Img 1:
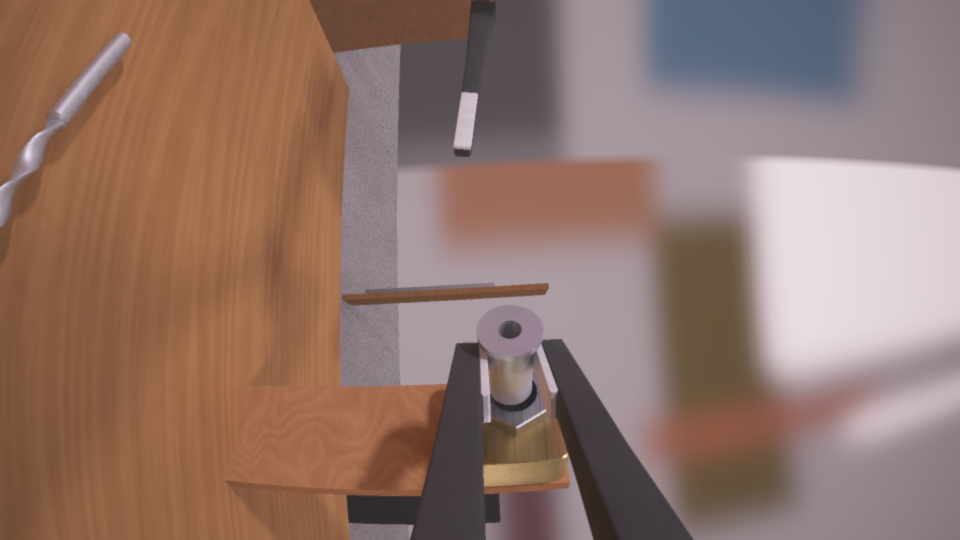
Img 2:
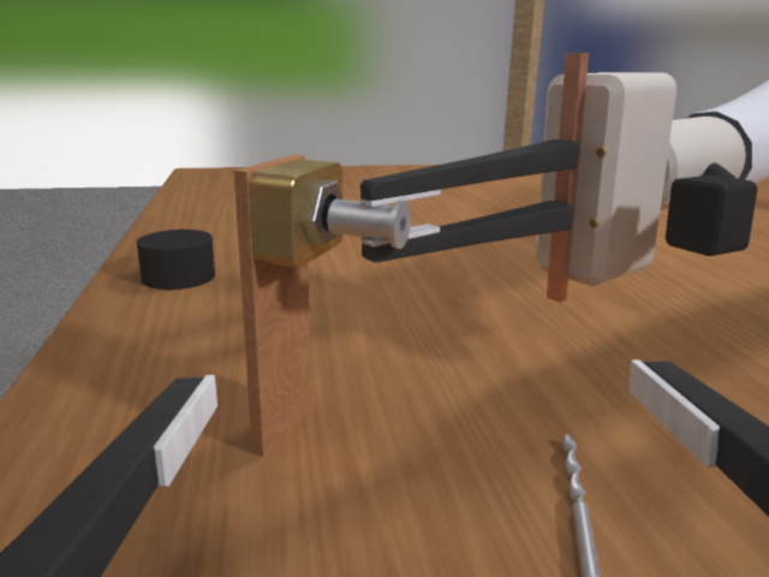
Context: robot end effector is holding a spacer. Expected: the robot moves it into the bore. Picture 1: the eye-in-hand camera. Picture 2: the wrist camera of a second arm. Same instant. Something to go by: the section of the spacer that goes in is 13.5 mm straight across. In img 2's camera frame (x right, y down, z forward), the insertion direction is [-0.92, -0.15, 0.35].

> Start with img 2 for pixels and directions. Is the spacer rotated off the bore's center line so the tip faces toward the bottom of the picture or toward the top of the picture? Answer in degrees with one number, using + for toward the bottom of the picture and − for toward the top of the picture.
0
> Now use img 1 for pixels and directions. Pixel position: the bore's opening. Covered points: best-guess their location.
(513, 391)
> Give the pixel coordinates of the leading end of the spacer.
(510, 386)
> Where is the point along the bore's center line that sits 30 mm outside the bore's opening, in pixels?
(513, 331)
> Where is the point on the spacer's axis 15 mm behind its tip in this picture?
(510, 358)
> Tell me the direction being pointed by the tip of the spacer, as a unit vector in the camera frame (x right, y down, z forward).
[0.05, 0.73, 0.68]
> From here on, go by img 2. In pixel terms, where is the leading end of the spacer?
(335, 216)
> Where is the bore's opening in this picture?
(330, 213)
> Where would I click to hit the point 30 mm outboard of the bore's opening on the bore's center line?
(401, 222)
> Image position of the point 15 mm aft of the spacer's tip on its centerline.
(370, 220)
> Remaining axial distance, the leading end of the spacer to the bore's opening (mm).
2 mm
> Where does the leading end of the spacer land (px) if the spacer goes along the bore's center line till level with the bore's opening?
(330, 215)
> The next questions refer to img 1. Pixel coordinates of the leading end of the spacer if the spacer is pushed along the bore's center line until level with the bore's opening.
(510, 390)
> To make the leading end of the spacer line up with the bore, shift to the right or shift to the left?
Right
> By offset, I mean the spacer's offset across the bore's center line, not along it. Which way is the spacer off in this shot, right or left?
It's off to the left.
